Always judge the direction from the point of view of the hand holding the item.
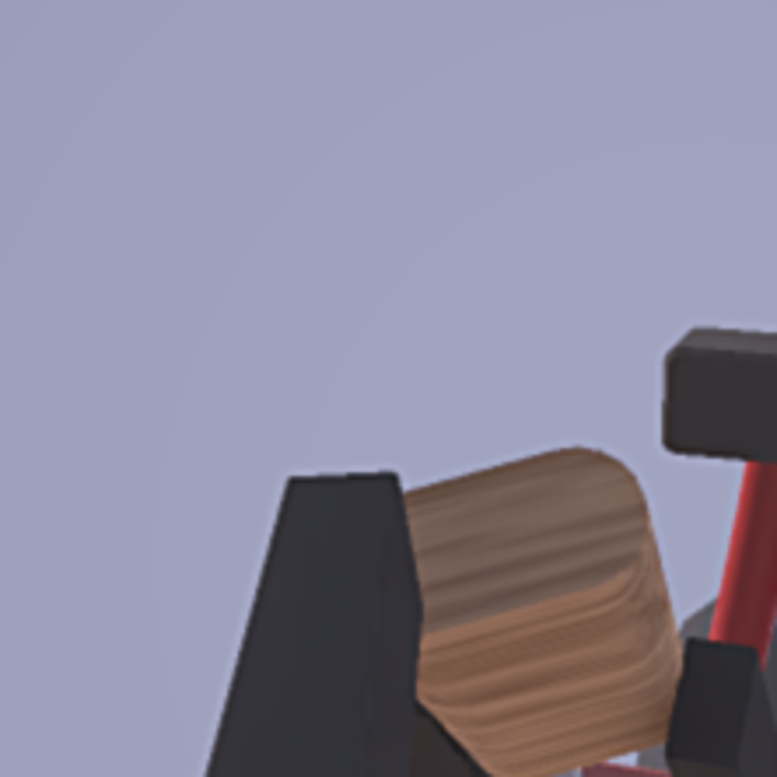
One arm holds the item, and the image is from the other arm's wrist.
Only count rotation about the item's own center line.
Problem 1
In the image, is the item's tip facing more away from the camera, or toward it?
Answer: toward
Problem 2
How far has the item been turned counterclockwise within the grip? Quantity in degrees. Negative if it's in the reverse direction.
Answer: -26
